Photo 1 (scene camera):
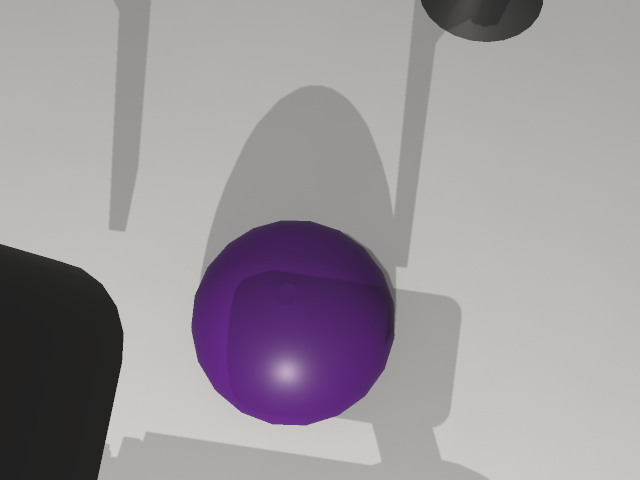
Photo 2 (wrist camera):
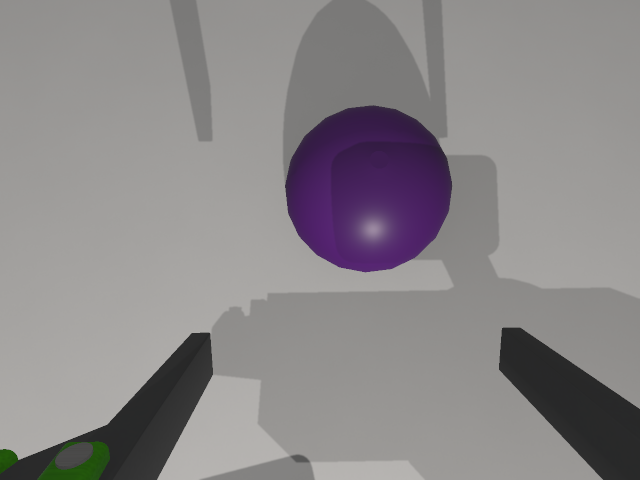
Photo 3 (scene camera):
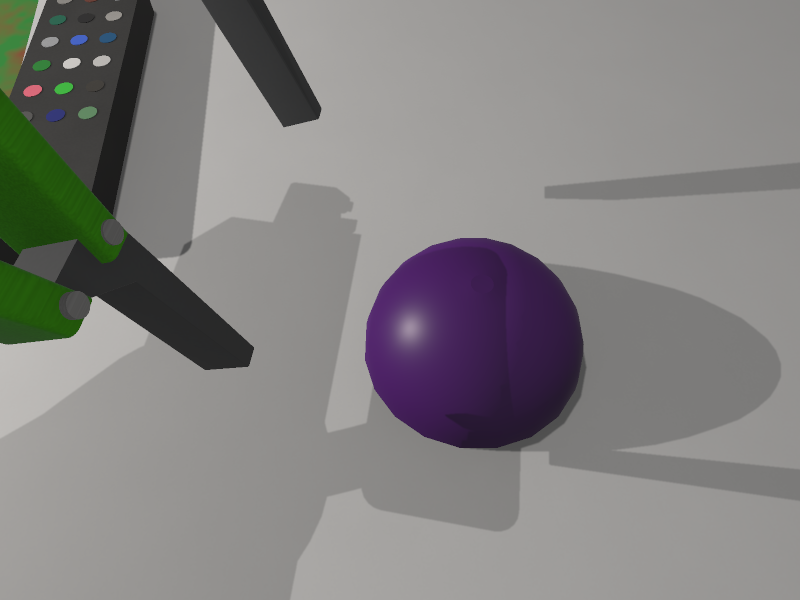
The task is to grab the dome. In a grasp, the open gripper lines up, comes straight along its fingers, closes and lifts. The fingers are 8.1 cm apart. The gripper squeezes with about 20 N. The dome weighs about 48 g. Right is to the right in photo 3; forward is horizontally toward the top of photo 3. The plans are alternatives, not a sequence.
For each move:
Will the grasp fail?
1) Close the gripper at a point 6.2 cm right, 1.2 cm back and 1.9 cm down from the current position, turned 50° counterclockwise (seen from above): Yes
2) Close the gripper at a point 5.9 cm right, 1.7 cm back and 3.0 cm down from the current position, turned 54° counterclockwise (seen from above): No
